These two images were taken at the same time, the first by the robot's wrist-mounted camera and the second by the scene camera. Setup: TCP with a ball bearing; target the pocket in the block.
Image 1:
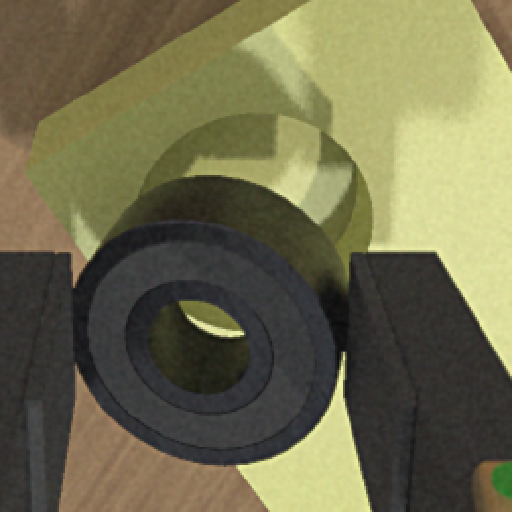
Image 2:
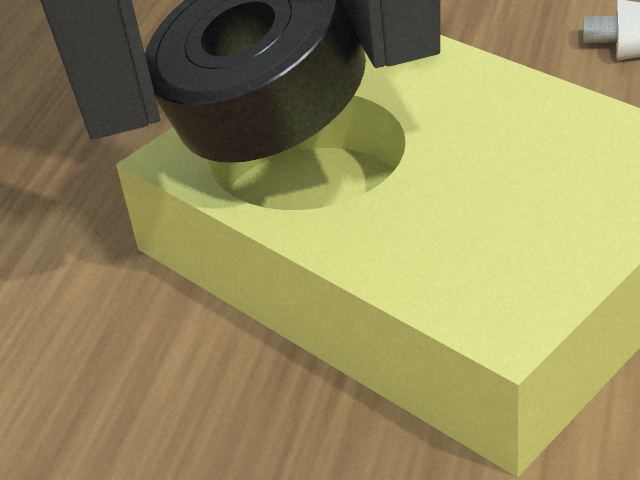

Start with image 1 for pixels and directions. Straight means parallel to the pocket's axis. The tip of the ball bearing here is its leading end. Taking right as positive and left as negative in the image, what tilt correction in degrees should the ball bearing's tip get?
-16°
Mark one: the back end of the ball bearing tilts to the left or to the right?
left
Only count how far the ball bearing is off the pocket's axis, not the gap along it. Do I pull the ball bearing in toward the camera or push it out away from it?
Pull it in toward the camera, 1.5 mm.
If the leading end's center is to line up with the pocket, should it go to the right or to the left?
Right
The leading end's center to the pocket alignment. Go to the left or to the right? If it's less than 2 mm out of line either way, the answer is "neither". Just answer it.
Right
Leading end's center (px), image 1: [222, 293]
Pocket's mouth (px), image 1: [253, 225]
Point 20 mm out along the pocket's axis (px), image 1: [265, 292]
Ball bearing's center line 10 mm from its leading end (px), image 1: [204, 332]
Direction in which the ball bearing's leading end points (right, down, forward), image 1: [0.27, -0.29, 0.92]
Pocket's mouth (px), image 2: [306, 147]
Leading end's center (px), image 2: [269, 88]
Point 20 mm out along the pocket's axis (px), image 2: [294, 55]
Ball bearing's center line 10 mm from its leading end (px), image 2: [246, 45]
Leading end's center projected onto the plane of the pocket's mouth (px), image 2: [280, 161]
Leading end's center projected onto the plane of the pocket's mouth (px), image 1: [217, 240]
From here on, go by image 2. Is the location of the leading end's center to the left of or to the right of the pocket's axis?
Left
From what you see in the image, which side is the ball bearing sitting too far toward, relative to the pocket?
The left
